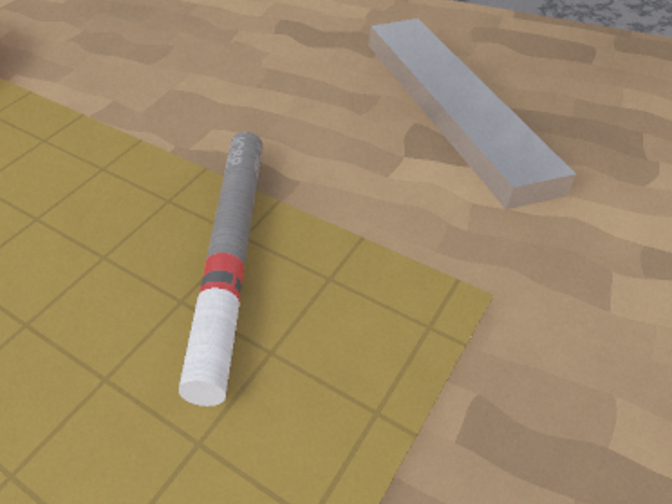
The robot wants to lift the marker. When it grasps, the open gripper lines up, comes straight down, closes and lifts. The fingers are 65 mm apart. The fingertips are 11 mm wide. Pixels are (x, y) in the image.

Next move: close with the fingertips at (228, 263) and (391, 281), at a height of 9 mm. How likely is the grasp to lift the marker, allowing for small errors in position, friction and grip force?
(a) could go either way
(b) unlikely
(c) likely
b
